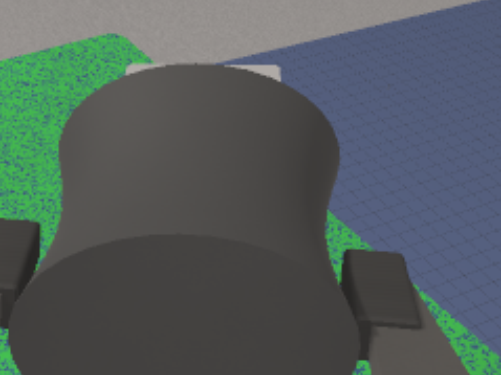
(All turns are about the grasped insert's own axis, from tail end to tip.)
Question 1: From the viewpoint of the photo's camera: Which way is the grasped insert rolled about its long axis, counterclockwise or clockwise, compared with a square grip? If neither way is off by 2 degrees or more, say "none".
Counterclockwise
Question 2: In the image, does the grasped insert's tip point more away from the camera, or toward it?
Away
